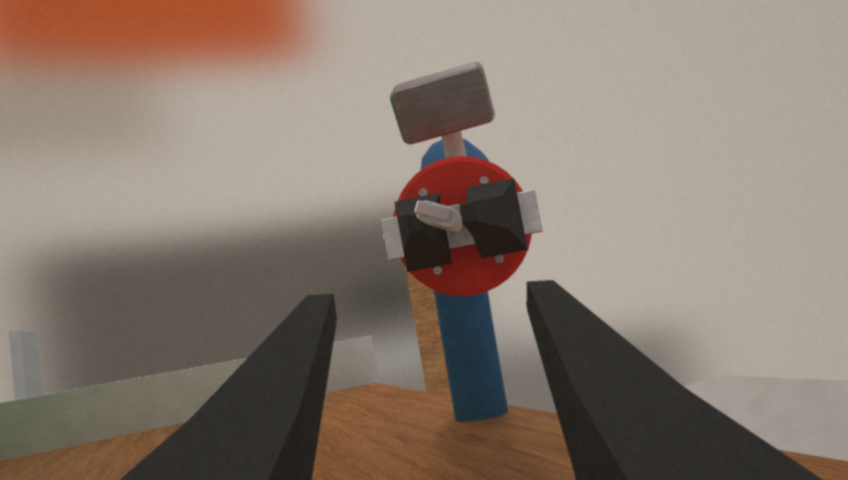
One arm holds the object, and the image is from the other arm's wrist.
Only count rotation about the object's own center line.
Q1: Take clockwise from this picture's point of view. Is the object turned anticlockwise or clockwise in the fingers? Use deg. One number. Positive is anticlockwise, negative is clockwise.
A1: -26.4
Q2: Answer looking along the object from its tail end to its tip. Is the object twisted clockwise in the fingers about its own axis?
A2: No
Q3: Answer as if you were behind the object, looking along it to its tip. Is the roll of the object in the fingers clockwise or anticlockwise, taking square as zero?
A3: Anticlockwise
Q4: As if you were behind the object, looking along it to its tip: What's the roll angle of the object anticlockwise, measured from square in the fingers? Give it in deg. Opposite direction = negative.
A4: 26.4
